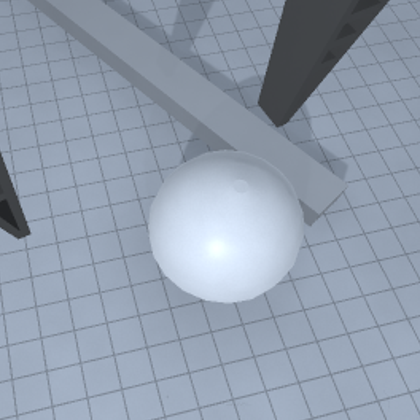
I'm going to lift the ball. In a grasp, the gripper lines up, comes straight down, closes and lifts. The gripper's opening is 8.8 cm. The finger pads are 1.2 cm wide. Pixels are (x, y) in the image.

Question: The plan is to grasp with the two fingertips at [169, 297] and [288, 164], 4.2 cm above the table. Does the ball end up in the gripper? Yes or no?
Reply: Yes
